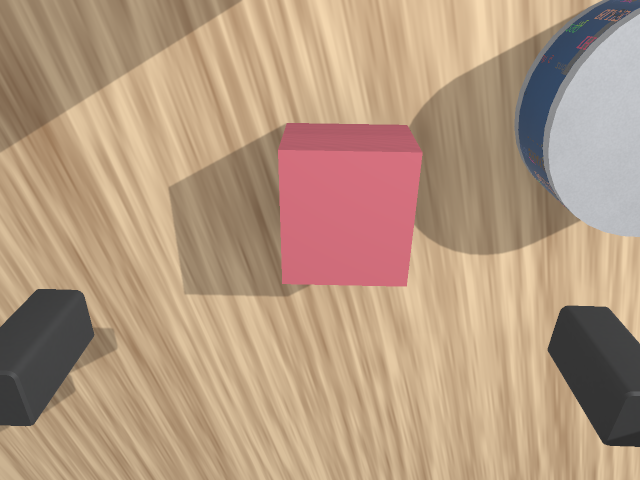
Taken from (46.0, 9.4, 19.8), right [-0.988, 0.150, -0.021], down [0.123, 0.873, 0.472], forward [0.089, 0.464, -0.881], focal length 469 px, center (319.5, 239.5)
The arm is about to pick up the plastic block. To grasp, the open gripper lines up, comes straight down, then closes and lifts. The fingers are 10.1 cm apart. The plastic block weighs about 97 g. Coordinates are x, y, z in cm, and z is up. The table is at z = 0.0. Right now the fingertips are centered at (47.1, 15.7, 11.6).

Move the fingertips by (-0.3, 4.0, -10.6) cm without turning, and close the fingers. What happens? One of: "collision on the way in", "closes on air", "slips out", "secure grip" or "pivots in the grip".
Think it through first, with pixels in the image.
Open fingertips: (234, 241) and (456, 248)
Their height above the table: 1.0 cm
Way in: clear.
The fingers overlap it by 2.7 cm from their tips.
Width at the pads: 5.0 cm
Once gripped, the pads press on it head-on.
Weight: about 97 g
Center of mass: (345, 203), 2.6 cm horizontally from the middle of where it's gripped
The pads can hold that.
Answer: secure grip

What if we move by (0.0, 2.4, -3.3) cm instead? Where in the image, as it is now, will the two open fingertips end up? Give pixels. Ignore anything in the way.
(168, 311) and (501, 321)

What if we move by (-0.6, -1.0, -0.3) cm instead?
(104, 267) and (578, 281)

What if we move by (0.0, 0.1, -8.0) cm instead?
(188, 184) and (462, 192)

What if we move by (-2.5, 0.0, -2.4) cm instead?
(224, 248) and (615, 260)

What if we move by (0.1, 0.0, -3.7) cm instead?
(144, 236) and (495, 247)
